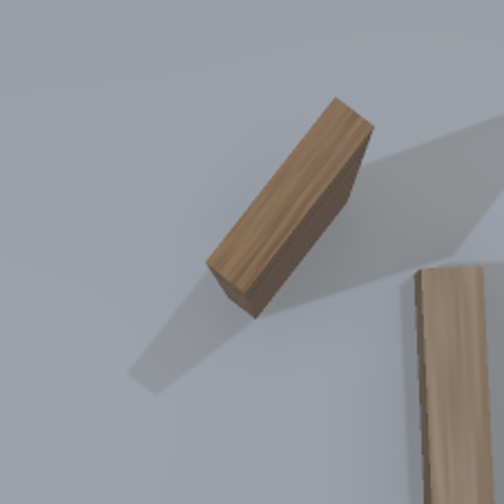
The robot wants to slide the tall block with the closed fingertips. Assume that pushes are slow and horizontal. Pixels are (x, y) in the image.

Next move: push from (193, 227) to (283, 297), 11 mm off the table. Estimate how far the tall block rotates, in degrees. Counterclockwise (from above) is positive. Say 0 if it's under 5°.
40
